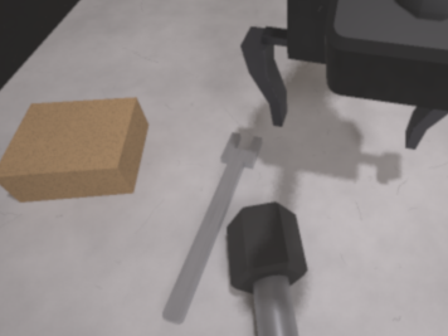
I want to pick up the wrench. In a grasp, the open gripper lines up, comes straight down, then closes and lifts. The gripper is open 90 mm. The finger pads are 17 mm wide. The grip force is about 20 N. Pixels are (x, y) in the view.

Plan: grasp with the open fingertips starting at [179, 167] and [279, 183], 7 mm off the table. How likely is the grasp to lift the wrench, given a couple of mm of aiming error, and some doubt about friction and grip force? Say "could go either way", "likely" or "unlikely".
could go either way
